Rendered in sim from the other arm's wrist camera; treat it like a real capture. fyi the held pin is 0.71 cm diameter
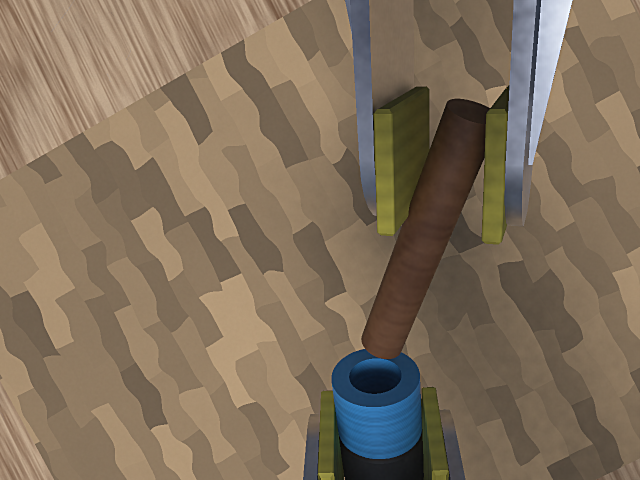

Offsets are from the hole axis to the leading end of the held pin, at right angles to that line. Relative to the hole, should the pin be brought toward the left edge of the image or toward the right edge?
It should be brought toward the left edge.
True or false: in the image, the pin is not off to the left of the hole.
True
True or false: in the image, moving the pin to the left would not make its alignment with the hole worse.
True
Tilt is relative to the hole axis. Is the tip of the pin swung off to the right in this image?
No.
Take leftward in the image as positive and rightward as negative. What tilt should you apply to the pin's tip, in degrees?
-19°
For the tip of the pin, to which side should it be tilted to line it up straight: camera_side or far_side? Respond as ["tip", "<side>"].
["tip", "camera_side"]
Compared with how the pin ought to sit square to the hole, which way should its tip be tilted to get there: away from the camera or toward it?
Toward it
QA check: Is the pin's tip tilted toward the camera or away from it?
The tip is tilted 8° away from the camera.
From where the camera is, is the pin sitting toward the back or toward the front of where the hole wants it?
back
